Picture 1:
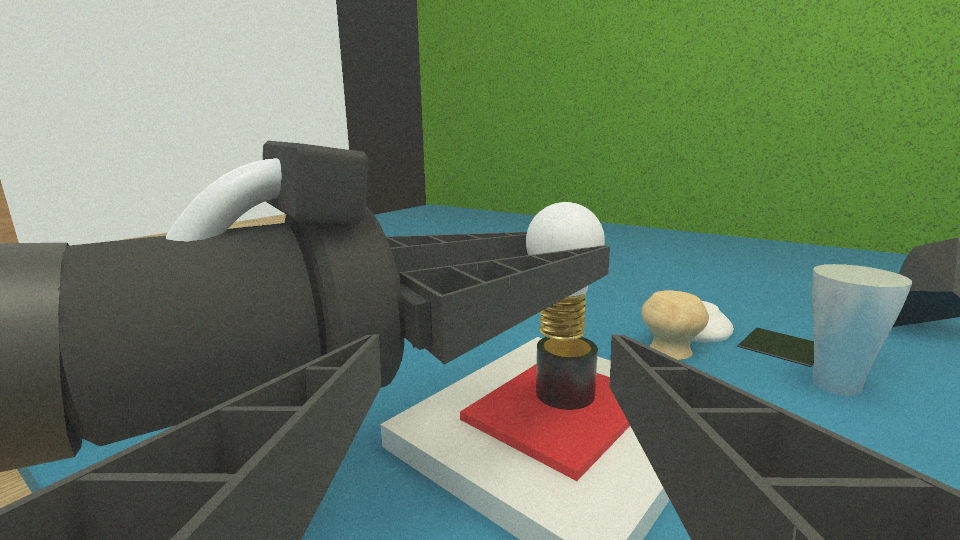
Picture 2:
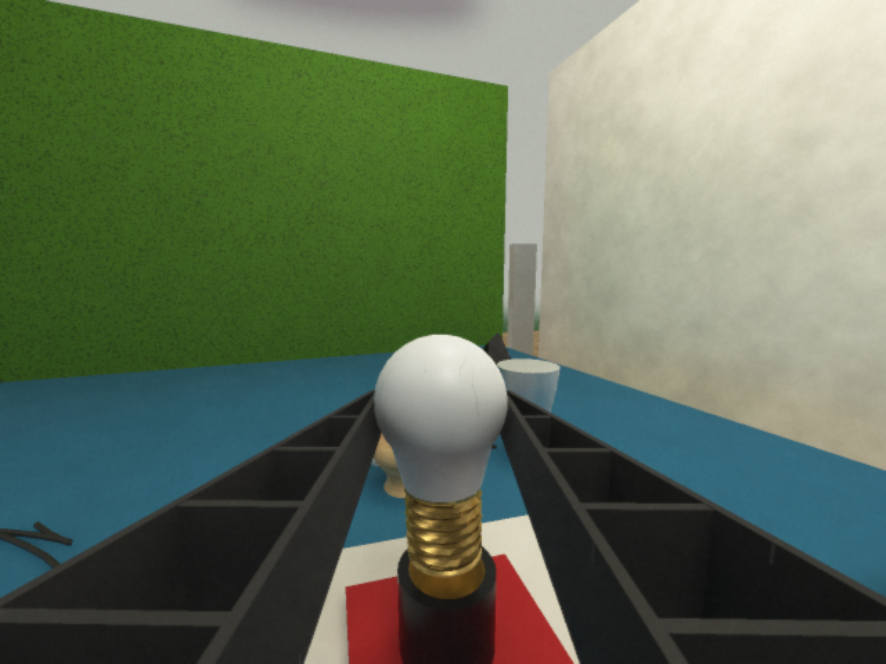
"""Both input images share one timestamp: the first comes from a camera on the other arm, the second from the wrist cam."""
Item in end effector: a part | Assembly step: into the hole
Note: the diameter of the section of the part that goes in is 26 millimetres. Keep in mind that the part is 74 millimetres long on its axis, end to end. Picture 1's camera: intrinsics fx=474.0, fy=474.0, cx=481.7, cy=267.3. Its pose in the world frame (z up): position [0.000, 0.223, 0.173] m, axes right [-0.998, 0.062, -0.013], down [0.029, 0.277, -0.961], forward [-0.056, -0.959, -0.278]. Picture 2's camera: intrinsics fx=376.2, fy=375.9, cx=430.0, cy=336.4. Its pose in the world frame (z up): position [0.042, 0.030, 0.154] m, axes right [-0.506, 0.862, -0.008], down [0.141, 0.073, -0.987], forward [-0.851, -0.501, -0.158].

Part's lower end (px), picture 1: [561, 332]
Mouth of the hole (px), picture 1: [567, 346]
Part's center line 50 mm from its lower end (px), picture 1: [564, 247]
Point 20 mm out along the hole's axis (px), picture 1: [568, 314]
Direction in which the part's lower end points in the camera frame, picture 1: [0.01, 0.97, 0.25]
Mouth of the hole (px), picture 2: [446, 567]
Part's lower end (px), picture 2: [444, 550]
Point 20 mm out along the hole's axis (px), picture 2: [446, 515]
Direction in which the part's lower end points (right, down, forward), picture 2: [0.03, 0.99, 0.14]
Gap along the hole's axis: 9 mm
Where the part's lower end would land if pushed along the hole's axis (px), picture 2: [444, 575]
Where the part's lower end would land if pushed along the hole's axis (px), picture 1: [561, 347]

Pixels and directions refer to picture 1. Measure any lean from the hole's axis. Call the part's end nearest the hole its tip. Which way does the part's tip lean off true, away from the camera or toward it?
Toward

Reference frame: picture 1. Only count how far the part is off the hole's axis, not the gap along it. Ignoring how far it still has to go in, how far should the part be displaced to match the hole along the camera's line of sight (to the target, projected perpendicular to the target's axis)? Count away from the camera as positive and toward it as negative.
+2 mm

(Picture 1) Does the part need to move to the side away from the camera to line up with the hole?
Yes
